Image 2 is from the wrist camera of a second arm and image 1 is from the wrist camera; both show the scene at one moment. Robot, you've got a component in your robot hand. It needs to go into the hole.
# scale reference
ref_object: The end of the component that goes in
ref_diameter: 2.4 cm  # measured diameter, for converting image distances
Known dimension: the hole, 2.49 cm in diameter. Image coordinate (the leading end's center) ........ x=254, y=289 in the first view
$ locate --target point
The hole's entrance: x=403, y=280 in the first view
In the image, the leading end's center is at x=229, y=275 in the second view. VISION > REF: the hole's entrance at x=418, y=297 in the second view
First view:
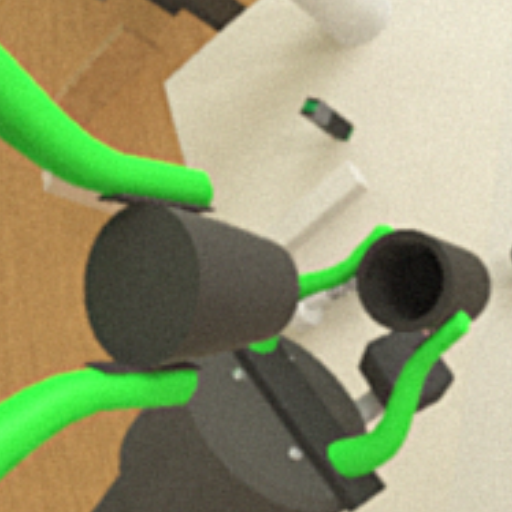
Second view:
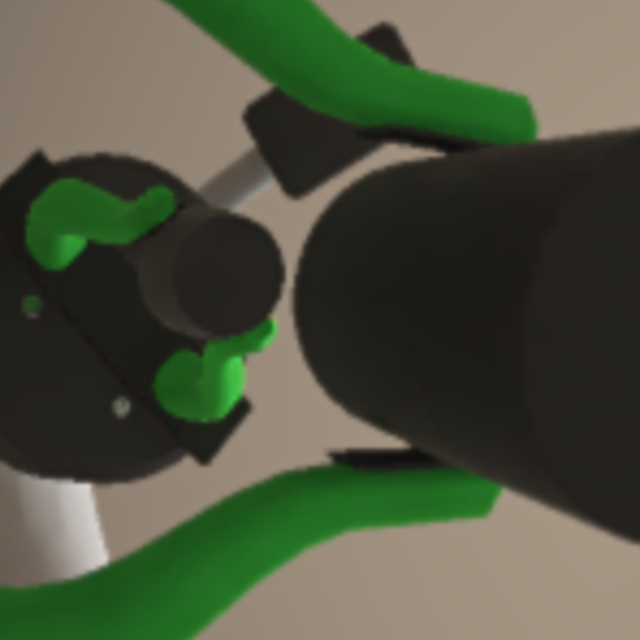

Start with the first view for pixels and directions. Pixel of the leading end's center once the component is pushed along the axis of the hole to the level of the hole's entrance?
x=384, y=296
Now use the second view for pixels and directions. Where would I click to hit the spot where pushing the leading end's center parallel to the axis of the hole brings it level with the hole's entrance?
x=357, y=294
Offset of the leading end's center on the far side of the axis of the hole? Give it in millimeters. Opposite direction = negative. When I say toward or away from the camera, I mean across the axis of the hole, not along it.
-7.6
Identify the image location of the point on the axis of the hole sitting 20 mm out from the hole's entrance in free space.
x=360, y=289
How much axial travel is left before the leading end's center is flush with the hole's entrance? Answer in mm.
67.7 mm
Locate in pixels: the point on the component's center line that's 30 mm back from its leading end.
x=199, y=271
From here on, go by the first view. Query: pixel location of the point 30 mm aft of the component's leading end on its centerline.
x=147, y=285
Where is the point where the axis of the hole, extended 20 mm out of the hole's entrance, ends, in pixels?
x=376, y=276
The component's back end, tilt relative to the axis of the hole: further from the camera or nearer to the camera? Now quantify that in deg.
0°
